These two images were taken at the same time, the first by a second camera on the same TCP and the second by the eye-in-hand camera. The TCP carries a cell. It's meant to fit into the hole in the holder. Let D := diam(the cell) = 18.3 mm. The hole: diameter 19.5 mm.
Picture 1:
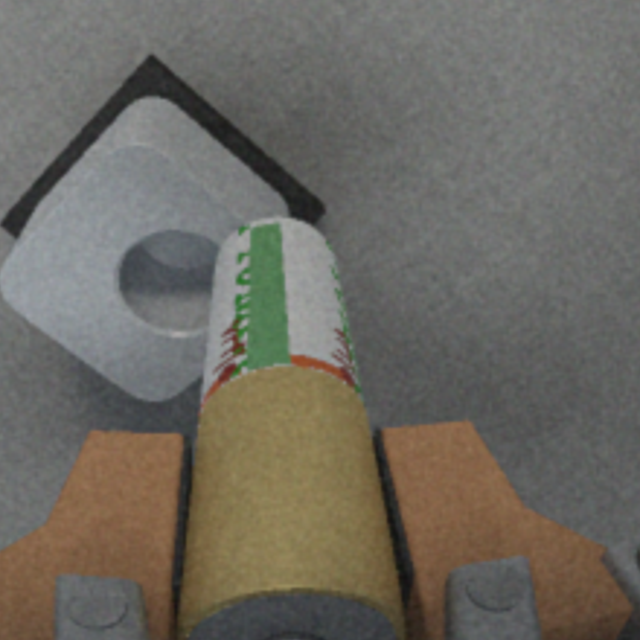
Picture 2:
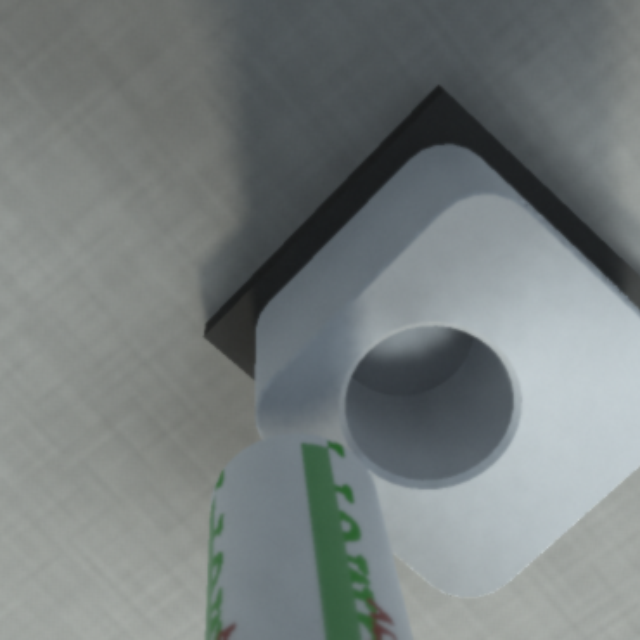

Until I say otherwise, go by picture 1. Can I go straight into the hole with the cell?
Not yet. Move the cell 16 mm left and 8 mm away from the camera. Then guide it straight in.
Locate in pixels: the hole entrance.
(176, 286)
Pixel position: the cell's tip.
(275, 270)
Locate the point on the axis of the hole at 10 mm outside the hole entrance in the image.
(171, 319)
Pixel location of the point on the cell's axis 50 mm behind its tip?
(287, 520)
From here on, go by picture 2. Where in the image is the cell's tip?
(294, 507)
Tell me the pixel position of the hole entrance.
(430, 407)
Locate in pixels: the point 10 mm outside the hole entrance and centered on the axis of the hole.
(445, 451)
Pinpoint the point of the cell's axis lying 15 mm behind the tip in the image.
(303, 598)
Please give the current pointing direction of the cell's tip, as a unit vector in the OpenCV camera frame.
[-0.03, -0.25, 0.97]
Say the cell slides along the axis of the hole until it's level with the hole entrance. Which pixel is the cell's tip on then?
(292, 468)
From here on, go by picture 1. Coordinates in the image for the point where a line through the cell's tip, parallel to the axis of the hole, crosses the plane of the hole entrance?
(273, 245)
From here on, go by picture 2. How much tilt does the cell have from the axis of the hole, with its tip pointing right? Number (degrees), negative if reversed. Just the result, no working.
-1
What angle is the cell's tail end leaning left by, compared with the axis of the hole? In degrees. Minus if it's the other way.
-1
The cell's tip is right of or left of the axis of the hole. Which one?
left
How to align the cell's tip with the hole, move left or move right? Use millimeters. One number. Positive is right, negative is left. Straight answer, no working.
17
